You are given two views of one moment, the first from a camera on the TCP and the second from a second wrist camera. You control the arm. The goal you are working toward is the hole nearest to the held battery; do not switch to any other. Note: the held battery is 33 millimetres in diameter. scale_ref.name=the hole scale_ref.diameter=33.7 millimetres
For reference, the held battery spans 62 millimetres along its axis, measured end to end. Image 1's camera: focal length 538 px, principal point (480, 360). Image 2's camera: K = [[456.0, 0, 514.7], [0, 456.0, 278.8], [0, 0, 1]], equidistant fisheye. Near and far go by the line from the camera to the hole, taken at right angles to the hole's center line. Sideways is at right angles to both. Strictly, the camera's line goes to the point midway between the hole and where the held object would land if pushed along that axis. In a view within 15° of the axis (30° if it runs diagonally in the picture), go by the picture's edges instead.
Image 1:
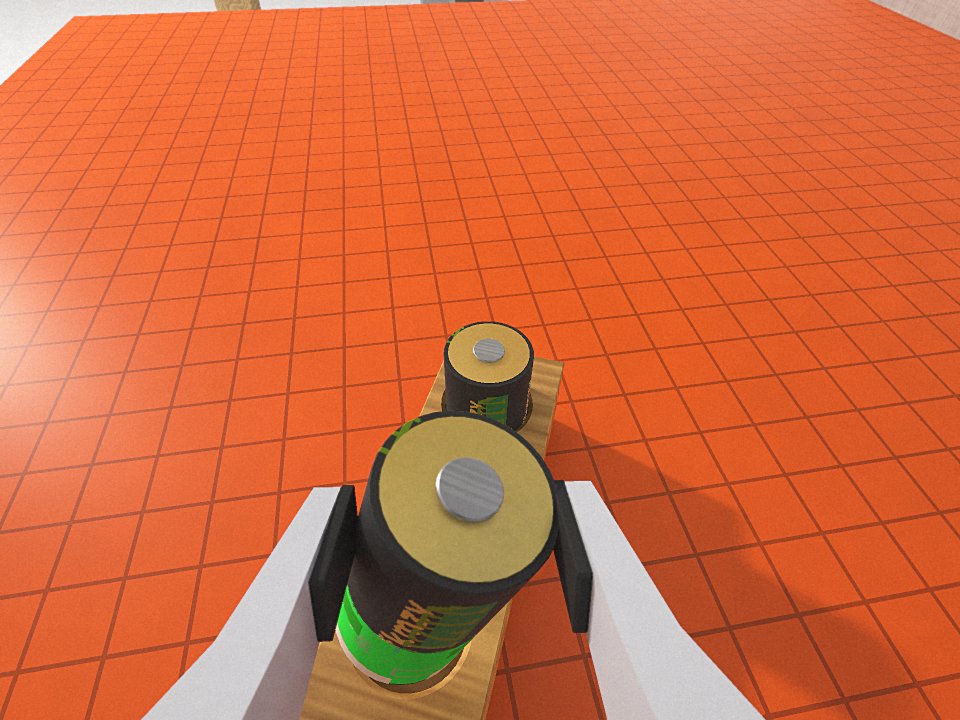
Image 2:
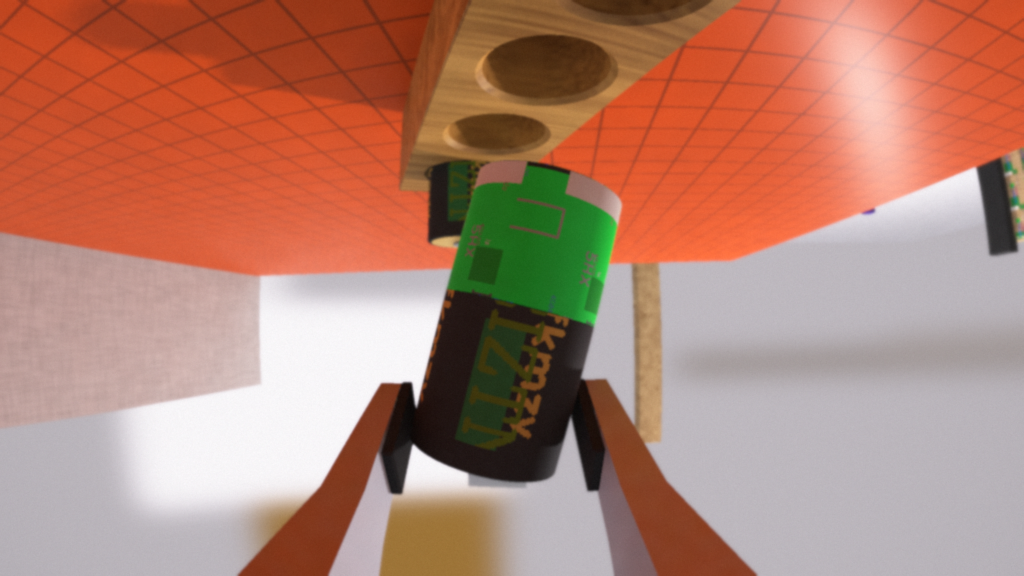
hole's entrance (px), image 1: (410, 627)
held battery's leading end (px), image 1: (403, 608)
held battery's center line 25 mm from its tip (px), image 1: (424, 570)
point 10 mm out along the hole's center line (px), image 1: (407, 616)
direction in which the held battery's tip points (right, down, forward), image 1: [-0.28, 0.65, 0.71]
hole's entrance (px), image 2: (546, 74)
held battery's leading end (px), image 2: (550, 189)
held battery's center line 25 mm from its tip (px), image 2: (523, 296)
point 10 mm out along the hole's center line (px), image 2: (548, 108)
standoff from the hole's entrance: 33.3 mm
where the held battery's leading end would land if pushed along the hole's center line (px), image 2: (544, 64)
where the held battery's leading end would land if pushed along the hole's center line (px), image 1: (413, 646)

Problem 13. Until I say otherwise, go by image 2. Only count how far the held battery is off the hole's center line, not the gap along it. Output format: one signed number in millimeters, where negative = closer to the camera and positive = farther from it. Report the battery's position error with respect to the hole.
-5.4

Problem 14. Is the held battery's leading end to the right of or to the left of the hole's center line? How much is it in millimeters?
left, 0.5 mm

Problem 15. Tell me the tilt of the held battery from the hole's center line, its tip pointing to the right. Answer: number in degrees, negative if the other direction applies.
15

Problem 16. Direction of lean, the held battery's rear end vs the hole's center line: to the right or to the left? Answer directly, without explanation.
left

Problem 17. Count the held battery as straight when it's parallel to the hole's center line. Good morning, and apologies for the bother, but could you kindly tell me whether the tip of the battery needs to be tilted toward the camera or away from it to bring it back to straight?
Toward

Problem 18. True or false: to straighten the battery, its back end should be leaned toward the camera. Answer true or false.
false
